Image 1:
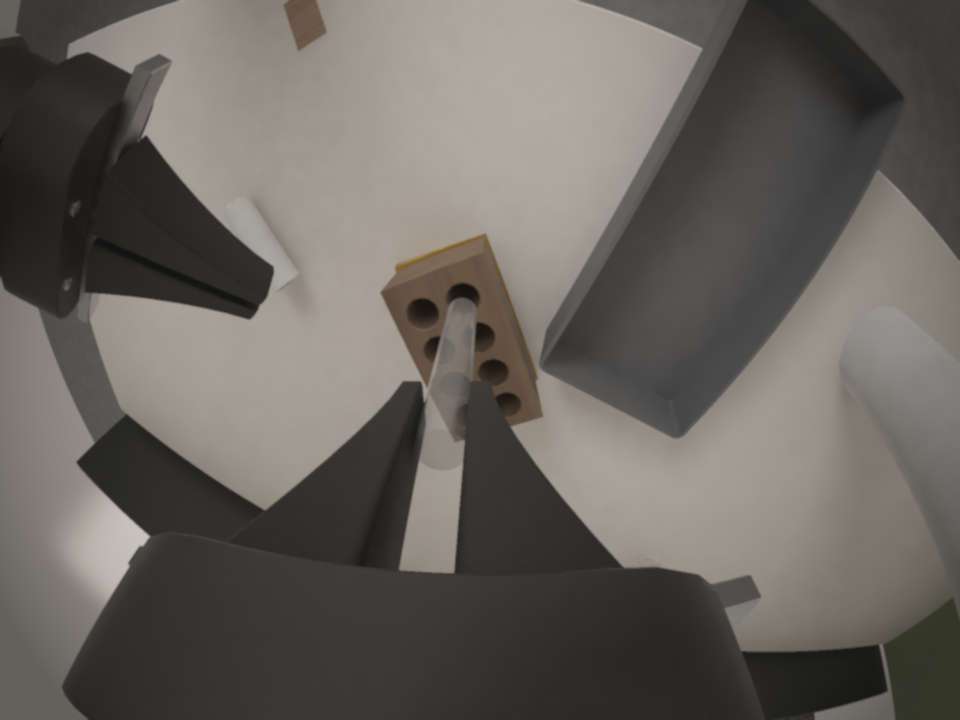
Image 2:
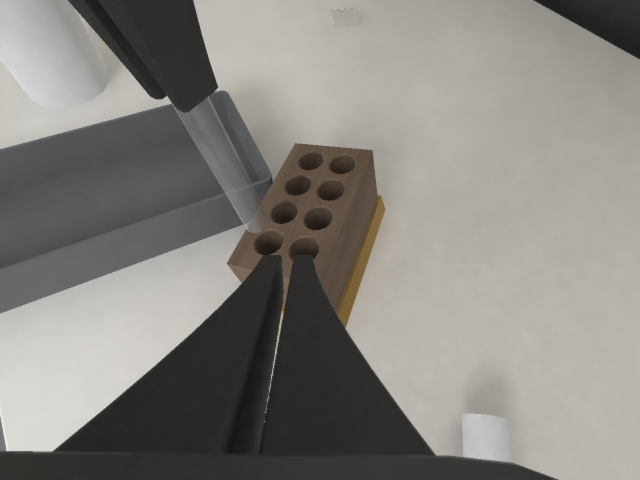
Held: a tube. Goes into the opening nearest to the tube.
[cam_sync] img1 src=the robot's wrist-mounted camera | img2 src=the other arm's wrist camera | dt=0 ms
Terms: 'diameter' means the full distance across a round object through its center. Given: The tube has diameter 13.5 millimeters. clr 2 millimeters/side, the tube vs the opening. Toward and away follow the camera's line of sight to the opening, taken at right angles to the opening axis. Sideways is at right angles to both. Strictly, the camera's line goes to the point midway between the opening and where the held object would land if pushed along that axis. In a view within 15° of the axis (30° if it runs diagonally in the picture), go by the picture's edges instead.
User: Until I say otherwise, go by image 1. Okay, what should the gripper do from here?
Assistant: It's lined up and straight, so slide it straight in.
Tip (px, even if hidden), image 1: (462, 310)
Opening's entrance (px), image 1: (463, 299)
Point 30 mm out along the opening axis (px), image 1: (459, 321)
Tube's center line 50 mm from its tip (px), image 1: (454, 358)
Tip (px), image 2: (258, 224)
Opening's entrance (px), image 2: (268, 241)
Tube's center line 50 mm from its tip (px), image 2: (220, 155)
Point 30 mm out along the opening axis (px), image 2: (250, 209)
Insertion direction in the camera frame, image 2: [0.20, 0.58, 0.79]
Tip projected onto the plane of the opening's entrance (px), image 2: (267, 241)
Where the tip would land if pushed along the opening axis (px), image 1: (464, 299)
